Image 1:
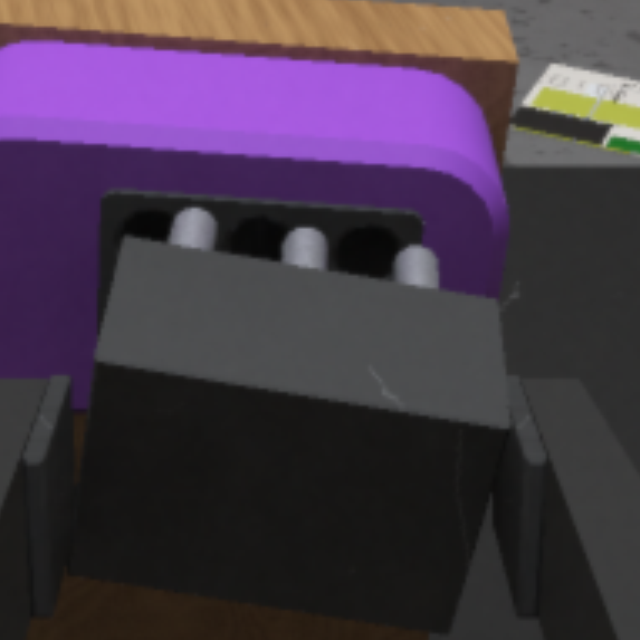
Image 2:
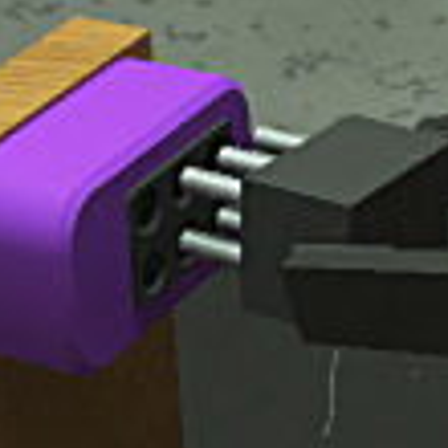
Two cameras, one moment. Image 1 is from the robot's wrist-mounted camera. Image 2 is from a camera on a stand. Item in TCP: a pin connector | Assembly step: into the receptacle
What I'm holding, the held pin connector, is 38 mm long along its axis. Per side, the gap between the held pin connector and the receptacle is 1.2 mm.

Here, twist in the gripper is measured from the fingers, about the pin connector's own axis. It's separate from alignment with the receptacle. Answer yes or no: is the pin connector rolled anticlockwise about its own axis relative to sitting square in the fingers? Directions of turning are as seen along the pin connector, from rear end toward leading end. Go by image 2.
No
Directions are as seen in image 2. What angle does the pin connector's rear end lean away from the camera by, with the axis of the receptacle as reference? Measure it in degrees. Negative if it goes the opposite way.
-1
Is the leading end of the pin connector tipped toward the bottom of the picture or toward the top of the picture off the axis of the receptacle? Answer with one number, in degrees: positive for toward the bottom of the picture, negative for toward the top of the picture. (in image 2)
-3
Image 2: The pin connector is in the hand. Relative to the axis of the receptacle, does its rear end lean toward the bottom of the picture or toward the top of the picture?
Down
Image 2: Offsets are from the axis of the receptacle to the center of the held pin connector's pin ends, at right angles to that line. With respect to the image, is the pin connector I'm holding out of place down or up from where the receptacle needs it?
up
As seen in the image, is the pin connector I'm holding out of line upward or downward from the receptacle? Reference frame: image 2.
upward
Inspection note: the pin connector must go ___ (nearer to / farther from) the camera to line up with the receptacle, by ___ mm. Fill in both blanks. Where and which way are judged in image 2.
Nearer to, 1.5 mm
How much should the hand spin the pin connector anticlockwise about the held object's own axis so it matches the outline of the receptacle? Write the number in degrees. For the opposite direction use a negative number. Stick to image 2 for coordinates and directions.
5
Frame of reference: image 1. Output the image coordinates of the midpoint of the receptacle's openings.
(256, 297)
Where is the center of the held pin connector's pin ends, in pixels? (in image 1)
(296, 294)
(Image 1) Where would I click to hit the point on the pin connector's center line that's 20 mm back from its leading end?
(288, 396)
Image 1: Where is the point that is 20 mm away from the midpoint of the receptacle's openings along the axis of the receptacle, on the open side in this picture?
(253, 392)
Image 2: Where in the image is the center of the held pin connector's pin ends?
(223, 189)
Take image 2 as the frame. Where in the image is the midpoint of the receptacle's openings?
(186, 212)
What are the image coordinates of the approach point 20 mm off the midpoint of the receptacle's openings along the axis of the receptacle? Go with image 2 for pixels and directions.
(280, 233)
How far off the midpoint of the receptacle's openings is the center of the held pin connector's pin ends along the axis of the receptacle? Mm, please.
5.8 mm
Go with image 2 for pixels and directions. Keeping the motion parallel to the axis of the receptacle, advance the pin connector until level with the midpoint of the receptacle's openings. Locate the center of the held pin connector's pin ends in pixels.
(197, 183)
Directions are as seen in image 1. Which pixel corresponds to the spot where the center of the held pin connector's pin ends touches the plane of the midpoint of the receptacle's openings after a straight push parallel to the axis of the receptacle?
(295, 268)
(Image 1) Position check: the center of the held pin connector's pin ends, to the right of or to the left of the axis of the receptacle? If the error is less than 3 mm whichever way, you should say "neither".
Right
